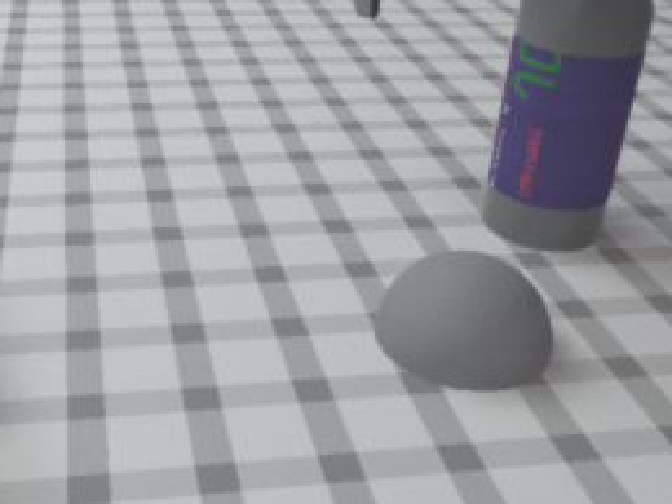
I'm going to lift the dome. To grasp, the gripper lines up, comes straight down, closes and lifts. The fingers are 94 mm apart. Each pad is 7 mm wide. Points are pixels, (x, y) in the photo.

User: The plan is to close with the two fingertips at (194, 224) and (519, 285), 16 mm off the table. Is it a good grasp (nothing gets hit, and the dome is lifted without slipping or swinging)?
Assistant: No
